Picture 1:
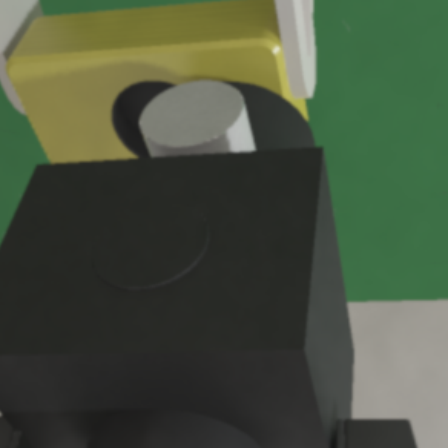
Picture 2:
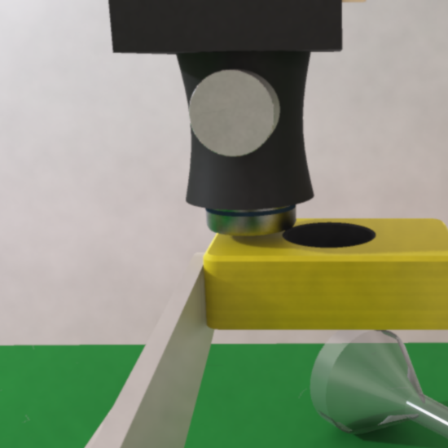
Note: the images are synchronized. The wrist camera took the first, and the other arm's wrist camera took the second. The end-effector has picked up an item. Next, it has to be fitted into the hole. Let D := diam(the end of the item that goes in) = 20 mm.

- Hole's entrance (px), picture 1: (163, 126)
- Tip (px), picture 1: (244, 124)
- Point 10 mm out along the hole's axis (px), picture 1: (152, 158)
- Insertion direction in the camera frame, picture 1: [0.09, -0.76, 0.64]
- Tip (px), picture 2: (251, 225)
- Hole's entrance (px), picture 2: (329, 234)
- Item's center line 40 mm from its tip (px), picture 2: (243, 40)
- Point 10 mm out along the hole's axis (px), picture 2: (329, 191)
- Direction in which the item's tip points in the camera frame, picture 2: [0.02, 0.97, 0.24]
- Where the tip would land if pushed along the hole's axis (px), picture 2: (252, 235)
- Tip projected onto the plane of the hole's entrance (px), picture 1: (246, 116)
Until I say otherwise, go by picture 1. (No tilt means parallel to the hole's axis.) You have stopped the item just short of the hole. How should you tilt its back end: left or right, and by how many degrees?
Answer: Left, 2°
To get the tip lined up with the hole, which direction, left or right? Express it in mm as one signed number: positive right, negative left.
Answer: -14.8
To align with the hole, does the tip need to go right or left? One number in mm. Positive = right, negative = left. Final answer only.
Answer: -14.8
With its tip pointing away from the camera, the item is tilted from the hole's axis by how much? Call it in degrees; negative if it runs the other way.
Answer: -1
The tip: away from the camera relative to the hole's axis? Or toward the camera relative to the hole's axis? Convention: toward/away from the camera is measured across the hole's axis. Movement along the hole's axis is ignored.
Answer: Toward
